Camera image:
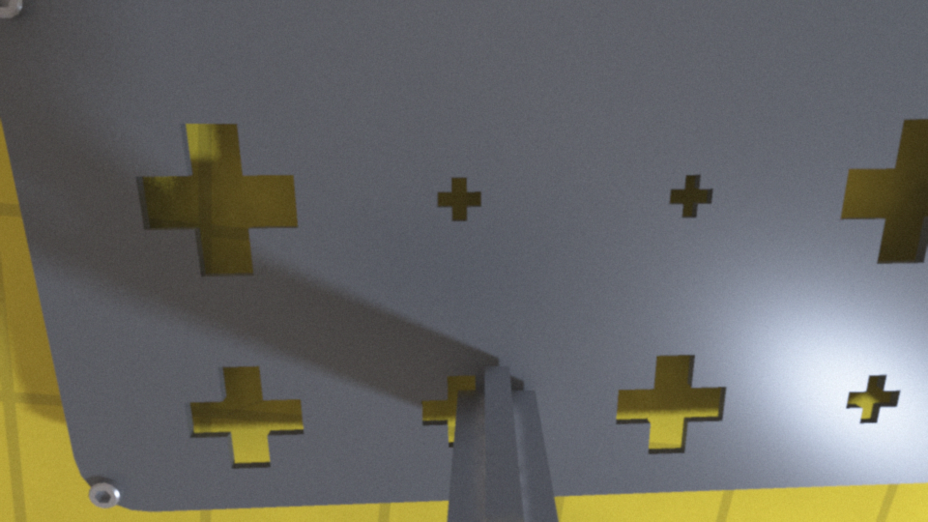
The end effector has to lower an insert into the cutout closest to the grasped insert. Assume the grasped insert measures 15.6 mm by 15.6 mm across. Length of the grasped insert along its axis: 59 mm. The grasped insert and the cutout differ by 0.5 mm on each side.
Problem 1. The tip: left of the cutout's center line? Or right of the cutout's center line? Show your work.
Tip at [496, 399], cutout at [461, 412]
Gap along the axis ≈ 0.7 mm
Pushed straight in, it lands at [496, 397]
Its miss has a component of 35.9 px right
Scale that way ≈ 4.83 px/mm
Offset = 35.9 / 4.83 = 7.4 mm
So: Right

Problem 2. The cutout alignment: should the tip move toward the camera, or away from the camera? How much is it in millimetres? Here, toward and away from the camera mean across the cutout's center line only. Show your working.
Tip at [496, 399], cutout at [461, 412]
Gap along the axis ≈ 0.7 mm
Pushed straight in, it lands at [496, 397]
Its miss has a component of 10.1 px toward the camera
Scale that way ≈ 4.34 px/mm
Offset = 10.1 / 4.34 = 2.3 mm
So: Away, 2.3 mm

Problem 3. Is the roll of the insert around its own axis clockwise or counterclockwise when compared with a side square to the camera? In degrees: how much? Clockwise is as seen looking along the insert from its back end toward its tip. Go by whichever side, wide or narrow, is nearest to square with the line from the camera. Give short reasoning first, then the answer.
Across its tip, its midline runs from [461, 398] to [531, 399]
Square to the camera, that would run from [461, 400] to [531, 397]
So it's rolled about 3° clockwise
So: Clockwise, 3°

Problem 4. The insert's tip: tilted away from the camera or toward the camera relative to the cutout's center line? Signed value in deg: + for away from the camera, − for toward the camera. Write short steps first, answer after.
If it were straight, the insert would be seen about 29° from end-on
It's seen about 31° from end-on
Its back end leans 31 - 29 = 2° away from the camera, so its tip points toward the camera
So: -2

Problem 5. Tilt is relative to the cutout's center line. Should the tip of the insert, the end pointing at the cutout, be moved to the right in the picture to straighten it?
No

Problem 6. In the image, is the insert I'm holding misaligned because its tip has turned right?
Yes

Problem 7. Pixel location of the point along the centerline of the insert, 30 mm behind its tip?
[501, 504]

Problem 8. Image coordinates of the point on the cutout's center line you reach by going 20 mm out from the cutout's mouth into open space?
[465, 472]

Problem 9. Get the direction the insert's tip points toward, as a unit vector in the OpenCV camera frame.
[0.03, -0.29, 0.96]
